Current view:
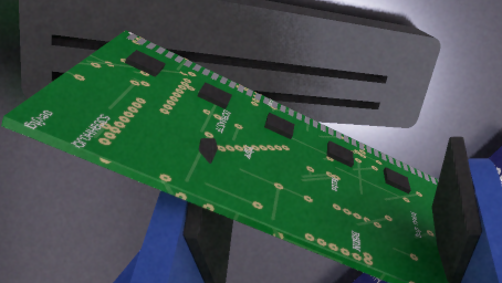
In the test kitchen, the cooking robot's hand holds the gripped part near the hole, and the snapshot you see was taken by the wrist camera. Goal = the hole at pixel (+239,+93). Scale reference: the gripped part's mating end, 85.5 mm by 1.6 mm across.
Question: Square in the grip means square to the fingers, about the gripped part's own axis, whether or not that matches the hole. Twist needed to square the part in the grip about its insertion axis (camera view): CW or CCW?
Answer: CCW
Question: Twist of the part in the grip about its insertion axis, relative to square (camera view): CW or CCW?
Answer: CW
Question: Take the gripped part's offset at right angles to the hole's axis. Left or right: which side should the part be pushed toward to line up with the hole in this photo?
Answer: left
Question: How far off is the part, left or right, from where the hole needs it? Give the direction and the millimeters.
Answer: 10 mm right
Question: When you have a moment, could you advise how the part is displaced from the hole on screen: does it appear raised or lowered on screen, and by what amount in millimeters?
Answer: Raised, 2 mm
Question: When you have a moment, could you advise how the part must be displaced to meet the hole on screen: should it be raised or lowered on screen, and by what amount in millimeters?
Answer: Lowered, 2 mm
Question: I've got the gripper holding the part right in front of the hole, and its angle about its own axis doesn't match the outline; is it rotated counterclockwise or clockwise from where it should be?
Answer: It's rotated 14° clockwise from where it should be.
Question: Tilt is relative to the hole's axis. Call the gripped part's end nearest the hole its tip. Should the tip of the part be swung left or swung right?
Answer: It should be swung left.
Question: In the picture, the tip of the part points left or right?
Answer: right
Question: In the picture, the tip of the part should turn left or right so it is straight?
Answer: left
